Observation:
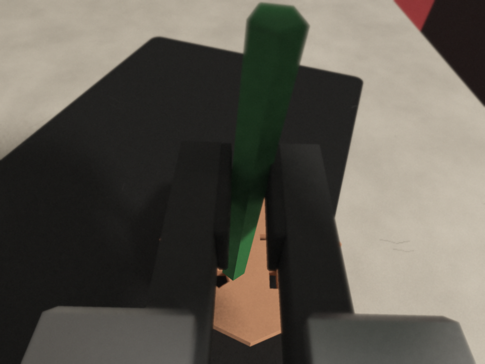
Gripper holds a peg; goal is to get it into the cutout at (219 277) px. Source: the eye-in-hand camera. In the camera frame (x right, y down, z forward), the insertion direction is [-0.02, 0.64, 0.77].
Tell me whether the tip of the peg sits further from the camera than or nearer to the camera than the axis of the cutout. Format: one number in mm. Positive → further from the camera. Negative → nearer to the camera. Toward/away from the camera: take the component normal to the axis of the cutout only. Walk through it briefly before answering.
Leading end at (233, 269), cutout at (219, 277)
Gap along the axis ≈ 25.8 mm
Pushed straight in, it lands at (233, 295)
Its miss has a component of 18.9 px nearer to the camera
Scale that way ≈ 2.34 px/mm
Offset = 18.9 / 2.34 = 8.1 mm
Answer: -8.1
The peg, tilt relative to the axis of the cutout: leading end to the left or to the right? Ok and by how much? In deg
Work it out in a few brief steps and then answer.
Leading end at (233, 269)
50 mm back along its center line: (248, 186)
If it were straight, that would be at (232, 175)
The difference has a component of 14.7 px to the right
At about 4.55 px/mm, that's 14.7 / 4.55 = 3.2 mm
Its rear end leans asin(3.2 / 50) = 4° that way, so its leading end points to the left
Answer: left, 4 deg
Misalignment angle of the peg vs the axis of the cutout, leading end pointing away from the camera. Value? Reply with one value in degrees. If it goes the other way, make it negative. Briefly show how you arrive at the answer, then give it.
If it were straight, the peg would be seen about 24° from end-on
It's seen about 21° from end-on
Its rear end leans 24 - 21 = 3° nearer to the camera, so its leading end points further from the camera
Answer: 3
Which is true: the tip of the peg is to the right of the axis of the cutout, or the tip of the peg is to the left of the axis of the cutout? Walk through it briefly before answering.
Leading end at (233, 269), cutout at (219, 277)
Gap along the axis ≈ 25.8 mm
Pushed straight in, it lands at (233, 295)
Its miss has a component of 13.2 px to the right
Scale that way ≈ 2.38 px/mm
Offset = 13.2 / 2.38 = 5.5 mm
Answer: right
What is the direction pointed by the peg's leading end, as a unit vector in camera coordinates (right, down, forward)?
[-0.09, 0.59, 0.80]
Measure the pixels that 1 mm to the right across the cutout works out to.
2.3
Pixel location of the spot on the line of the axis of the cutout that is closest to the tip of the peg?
(216, 249)
